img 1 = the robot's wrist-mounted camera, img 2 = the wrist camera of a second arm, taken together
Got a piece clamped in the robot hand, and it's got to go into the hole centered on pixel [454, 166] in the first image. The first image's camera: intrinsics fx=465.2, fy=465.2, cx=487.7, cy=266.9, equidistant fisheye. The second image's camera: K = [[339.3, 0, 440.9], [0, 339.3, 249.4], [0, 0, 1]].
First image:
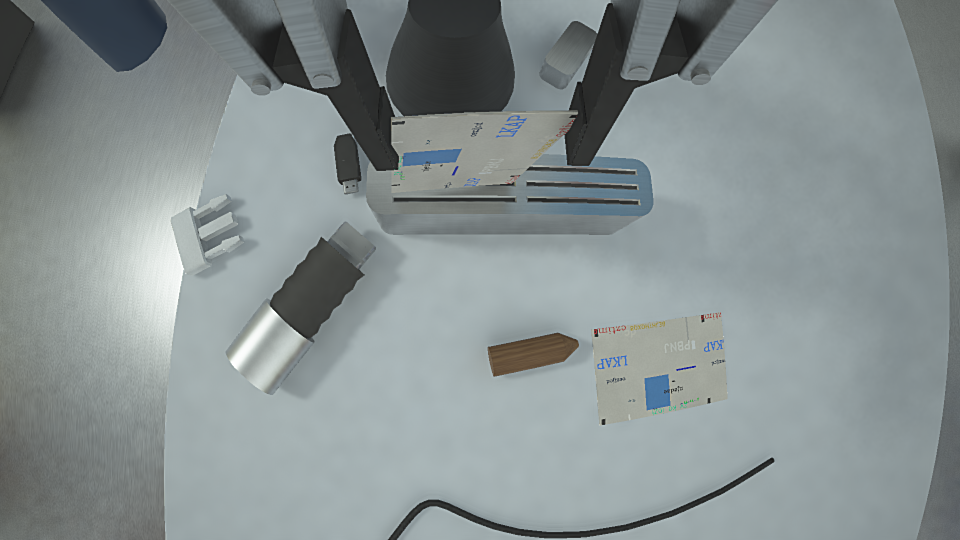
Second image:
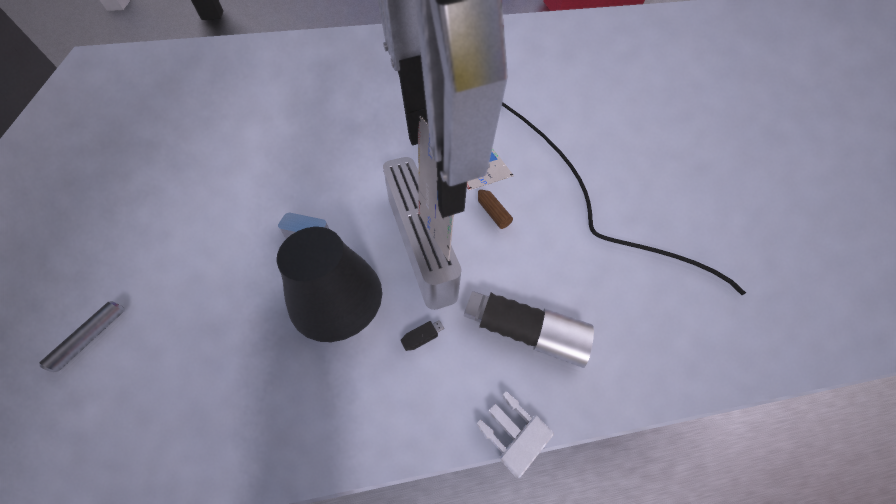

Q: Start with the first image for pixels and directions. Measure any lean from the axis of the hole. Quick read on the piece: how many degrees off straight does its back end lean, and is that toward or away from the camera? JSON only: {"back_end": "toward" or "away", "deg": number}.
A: {"back_end": "toward", "deg": 3.7}
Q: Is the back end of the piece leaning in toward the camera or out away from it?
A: toward
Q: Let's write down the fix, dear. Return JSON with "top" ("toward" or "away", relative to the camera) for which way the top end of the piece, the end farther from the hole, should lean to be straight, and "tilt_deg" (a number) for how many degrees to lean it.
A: {"top": "away", "tilt_deg": 3.7}
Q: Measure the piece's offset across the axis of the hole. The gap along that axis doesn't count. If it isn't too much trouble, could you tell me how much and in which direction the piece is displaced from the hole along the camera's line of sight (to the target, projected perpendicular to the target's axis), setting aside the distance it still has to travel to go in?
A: 11 mm toward the camera
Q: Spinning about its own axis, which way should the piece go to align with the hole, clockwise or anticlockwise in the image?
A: It should go clockwise.
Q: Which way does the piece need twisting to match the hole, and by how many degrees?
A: Clockwise, 6.3°
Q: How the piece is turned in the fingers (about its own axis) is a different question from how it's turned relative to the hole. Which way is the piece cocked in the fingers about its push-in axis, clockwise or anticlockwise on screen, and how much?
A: anticlockwise, 5.5°
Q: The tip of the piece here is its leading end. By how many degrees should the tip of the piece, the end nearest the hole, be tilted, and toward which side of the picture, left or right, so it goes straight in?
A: 6.1° to the right
